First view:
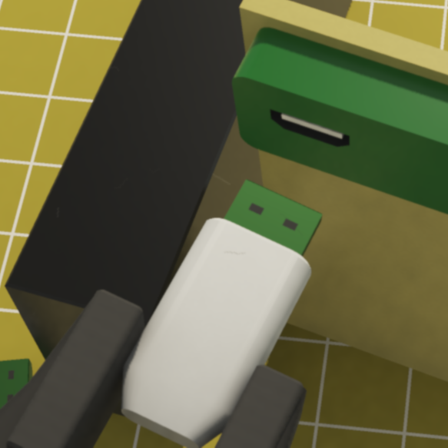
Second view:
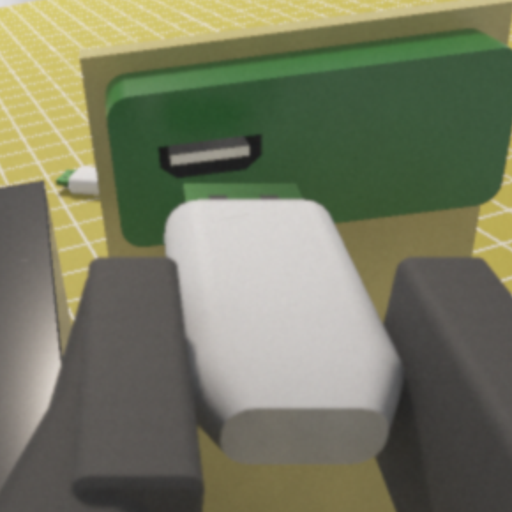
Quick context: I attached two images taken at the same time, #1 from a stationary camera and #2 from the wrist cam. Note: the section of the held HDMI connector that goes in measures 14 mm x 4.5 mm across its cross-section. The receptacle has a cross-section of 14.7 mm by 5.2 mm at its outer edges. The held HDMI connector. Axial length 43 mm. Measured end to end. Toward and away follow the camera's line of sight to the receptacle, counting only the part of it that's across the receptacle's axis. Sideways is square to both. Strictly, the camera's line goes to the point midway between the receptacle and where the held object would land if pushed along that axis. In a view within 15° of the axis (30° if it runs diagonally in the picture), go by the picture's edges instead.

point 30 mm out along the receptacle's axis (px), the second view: (249, 263)
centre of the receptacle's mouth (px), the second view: (210, 157)

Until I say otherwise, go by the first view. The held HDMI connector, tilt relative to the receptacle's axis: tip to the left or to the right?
right

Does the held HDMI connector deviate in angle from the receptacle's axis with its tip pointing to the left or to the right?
right
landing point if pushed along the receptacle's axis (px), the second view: (220, 154)
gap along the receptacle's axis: 14.5 mm
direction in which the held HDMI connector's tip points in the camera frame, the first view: [0.40, -0.79, 0.46]
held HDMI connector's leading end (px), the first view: (284, 201)
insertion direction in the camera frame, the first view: [0.36, -0.80, 0.48]
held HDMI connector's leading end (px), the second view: (237, 198)

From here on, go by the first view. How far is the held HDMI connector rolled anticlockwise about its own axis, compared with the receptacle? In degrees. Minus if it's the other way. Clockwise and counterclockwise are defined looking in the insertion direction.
-7
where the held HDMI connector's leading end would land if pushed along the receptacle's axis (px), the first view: (317, 131)
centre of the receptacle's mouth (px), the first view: (310, 130)
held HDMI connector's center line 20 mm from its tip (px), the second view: (261, 283)
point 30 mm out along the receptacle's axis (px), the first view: (238, 278)

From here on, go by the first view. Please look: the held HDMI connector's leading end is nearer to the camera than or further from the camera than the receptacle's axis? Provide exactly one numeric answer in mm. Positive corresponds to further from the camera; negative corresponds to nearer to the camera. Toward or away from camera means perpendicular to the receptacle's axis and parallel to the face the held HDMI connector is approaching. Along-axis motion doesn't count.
-0.6
